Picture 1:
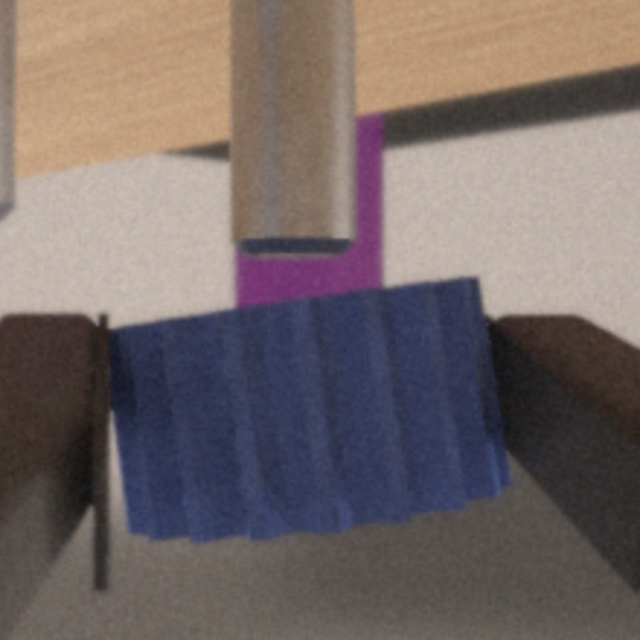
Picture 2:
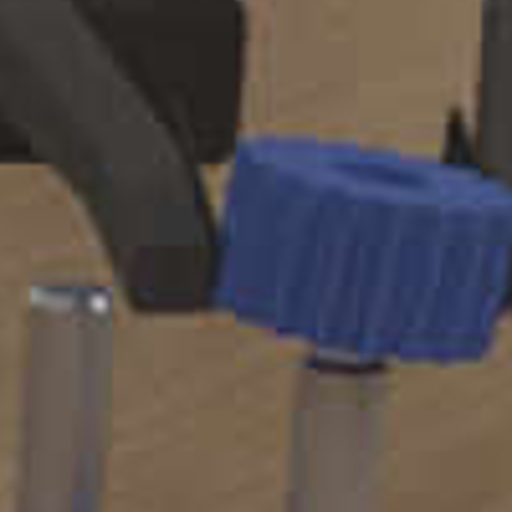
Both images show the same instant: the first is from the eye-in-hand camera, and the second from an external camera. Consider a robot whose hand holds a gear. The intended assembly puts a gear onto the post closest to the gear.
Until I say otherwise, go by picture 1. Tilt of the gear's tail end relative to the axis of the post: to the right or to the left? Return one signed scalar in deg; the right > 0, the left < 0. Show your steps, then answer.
Leading end at [285, 304]
10 mm back along its center line: [301, 412]
If it were straight, that would be at [285, 413]
The difference has a component of 15.8 px to the right
At about 11.08 px/mm, that's 15.8 / 11.08 = 1.4 mm
Its tail end leans asin(1.4 / 10) = 8° that way, so its leading end points to the left
=> 8
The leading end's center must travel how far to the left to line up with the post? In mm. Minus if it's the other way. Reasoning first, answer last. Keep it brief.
Leading end at [285, 304], post at [292, 256]
Gap along the axis ≈ 4.3 mm
Pushed straight on, it lands at [284, 257]
Its miss has a component of 8.1 px to the left
Scale that way ≈ 11.11 px/mm
Offset = 8.1 / 11.11 = 0.7 mm
=> -0.7
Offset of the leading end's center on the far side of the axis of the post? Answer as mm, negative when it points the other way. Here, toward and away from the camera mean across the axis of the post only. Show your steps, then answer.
Picture 1: leading end at [285, 304], post at [292, 256]
Picture 2: leading end at [347, 322], post at [344, 352]
Let g be the gap along the axis, d the offset away from picture 1's camera, and s the offset to the right in picture 1
s ≈ -0.7 mm
In picture 1 it looks 4.4 mm out along the axis: 1.0 g + 0.07 d = 4.4
In picture 2 it looks 0.0 mm across the axis (right is positive): 0.36 d + 0.93 s = 0.0
Solving: g = 4.3 mm, d = 1.8 mm
=> 1.8
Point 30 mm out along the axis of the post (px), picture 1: [293, 591]
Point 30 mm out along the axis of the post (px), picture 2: [365, 107]
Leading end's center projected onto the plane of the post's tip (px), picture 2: [344, 356]
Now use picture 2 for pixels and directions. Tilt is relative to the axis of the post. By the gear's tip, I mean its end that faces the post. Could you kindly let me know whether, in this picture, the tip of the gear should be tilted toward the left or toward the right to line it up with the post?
The tip should be tilted toward the right.
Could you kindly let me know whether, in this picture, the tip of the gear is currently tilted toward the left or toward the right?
The tip is tilted toward the left.
